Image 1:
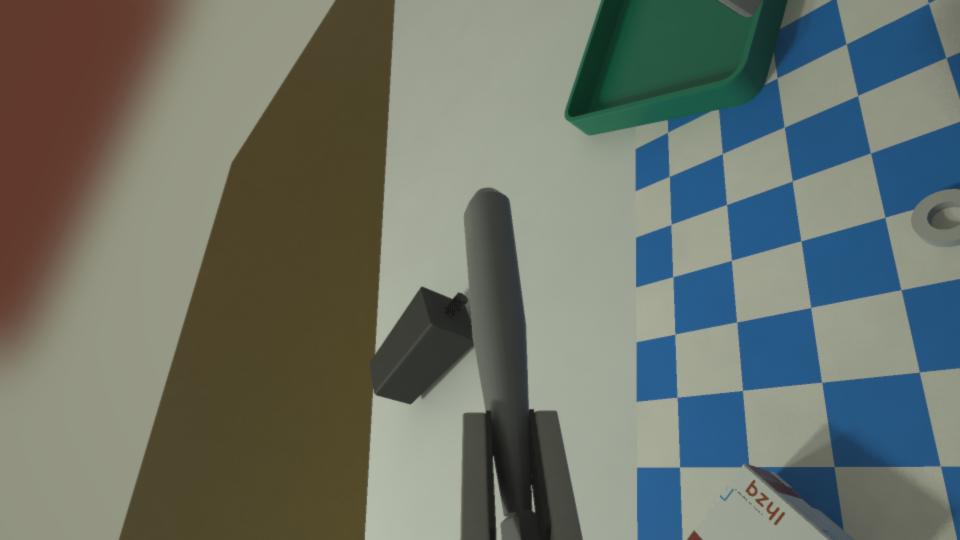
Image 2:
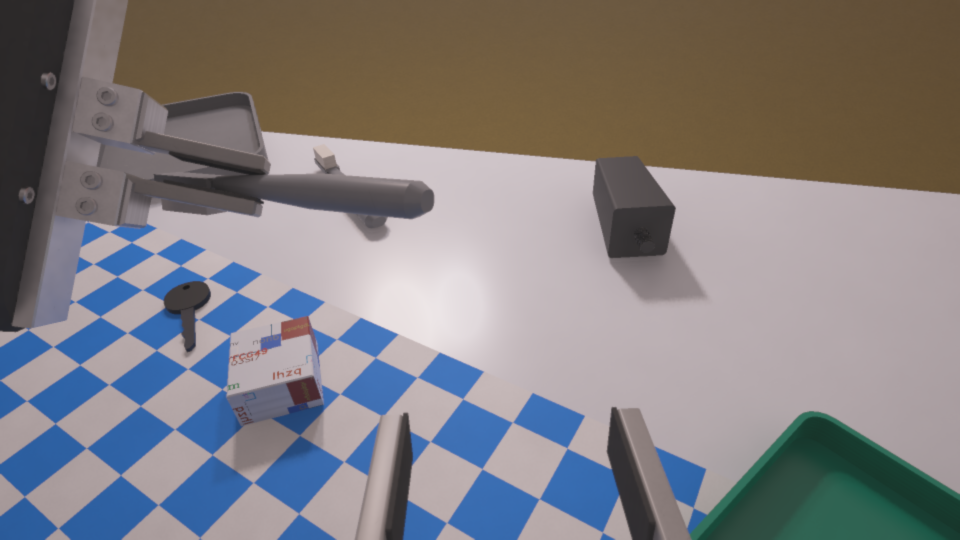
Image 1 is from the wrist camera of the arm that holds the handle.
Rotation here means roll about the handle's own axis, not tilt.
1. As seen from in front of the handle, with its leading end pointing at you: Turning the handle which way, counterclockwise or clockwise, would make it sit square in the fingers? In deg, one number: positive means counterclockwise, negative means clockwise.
-17
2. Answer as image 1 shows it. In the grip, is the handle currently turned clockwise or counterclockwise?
clockwise
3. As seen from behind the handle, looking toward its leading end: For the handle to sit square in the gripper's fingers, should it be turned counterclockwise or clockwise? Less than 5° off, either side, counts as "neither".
counterclockwise
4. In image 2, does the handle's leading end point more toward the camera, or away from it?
toward
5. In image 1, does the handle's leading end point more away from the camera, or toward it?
away
